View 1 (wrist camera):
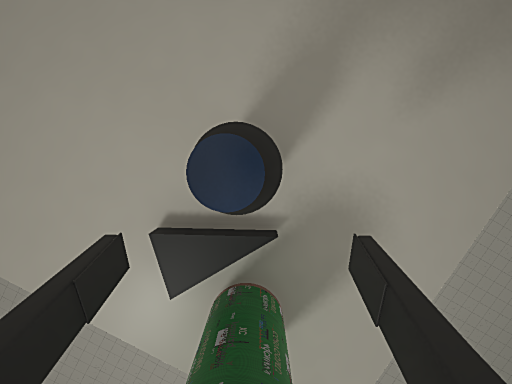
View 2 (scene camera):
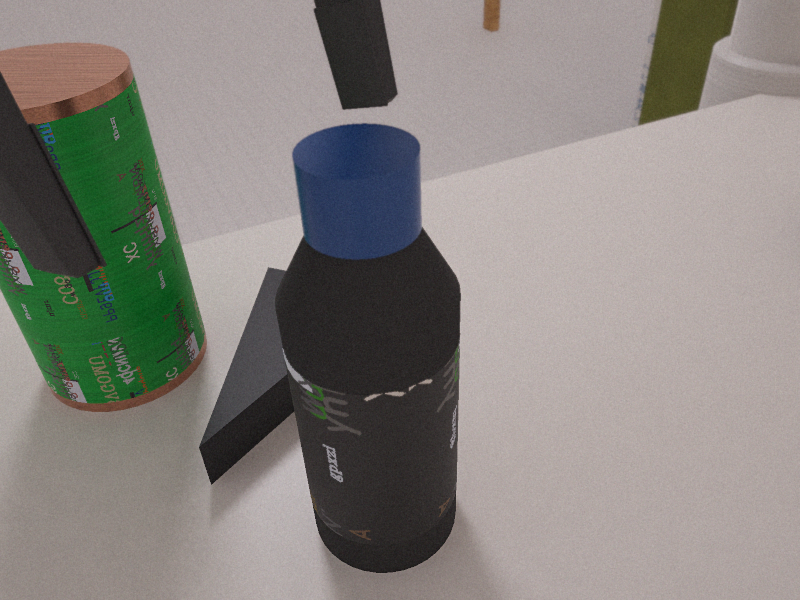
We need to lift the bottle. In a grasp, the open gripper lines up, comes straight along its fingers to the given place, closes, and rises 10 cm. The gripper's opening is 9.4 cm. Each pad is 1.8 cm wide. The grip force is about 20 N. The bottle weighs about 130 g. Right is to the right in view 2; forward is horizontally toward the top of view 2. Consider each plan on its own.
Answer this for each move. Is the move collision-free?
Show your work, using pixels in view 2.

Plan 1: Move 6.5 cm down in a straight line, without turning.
Path of the gripper's tip: (249, 171) to (285, 363)
Height above the table: 11.7 cm to 5.1 cm
Nothing is in the way.
Answer: Yes

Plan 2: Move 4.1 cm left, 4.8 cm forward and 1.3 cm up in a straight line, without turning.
Path of the gripper's tip: (249, 171) to (133, 60)
Height above the table: 11.7 cm to 13.0 cm
Nothing is in the way.
Answer: Yes
